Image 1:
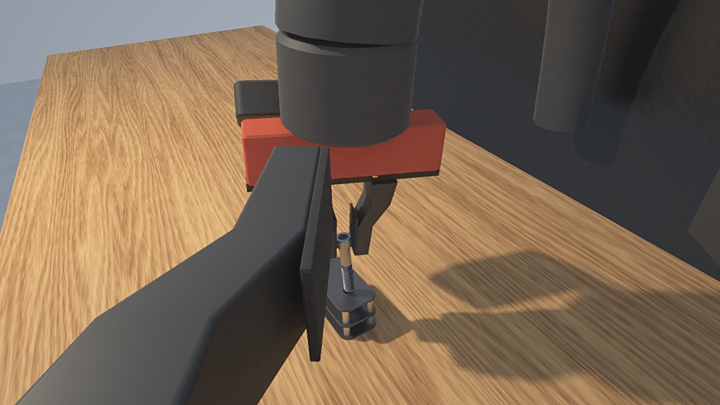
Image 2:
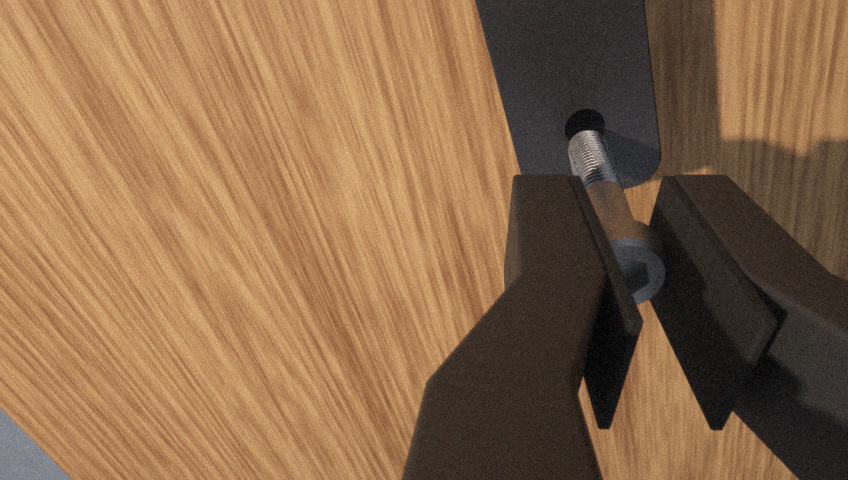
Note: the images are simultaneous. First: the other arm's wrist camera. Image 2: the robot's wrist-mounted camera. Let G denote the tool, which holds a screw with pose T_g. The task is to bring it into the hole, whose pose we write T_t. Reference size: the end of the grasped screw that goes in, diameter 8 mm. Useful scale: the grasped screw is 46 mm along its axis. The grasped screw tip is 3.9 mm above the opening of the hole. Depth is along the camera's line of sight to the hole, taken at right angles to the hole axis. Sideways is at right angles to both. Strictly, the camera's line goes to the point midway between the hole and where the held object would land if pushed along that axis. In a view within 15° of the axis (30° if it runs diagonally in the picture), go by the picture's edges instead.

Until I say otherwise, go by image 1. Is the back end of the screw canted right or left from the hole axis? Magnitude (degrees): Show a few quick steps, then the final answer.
Tip at (349, 288)
30 mm back along its center line: (345, 255)
If it were straight, that would be at (347, 255)
The difference has a component of 1.7 px left
At about 1.45 px/mm, that's 1.7 / 1.45 = 1.2 mm
Its back end leans asin(1.2 / 30) = 2° that way, so its tip points right
Answer: 2° left
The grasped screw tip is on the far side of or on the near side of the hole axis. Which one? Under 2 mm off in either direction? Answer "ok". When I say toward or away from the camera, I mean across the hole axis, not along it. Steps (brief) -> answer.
Image 1: tip at (349, 288), hole at (348, 290)
Image 2: tip at (586, 146), hole at (584, 128)
Let g be the gap along the axis, d the offset away from image 1's camera, and s the offset to the right in image 1
s ≈ 0.5 mm
In image 1 it looks 1.2 mm out along the axis: 0.73 g + 0.68 d = 1.2
In image 2 it looks 3.8 mm out along the axis: 0.42 g - 0.73 d + 0.55 s = 3.8
Solving: g = 4.0 mm, d = -2.5 mm
Answer: near side
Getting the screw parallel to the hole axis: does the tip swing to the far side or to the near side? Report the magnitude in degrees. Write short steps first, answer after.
Tip at (349, 288)
30 mm back along its center line: (345, 255)
If it were straight, that would be at (347, 255)
The difference has a component of 0.2 px to the far side
At about 0.91 px/mm, that's 0.2 / 0.91 = 0.2 mm
Its back end leans asin(0.2 / 30) = 0° that way
Answer: 0°
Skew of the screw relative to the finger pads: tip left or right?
right
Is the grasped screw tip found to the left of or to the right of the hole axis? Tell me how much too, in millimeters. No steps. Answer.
0.5 mm right
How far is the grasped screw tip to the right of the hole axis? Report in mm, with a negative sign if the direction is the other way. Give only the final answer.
+0.5
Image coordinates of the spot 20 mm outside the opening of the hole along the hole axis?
(347, 269)
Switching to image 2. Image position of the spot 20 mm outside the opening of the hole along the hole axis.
(601, 169)
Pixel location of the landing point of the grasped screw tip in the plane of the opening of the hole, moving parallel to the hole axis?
(583, 139)
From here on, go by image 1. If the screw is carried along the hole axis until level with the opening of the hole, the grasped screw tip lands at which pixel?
(349, 292)
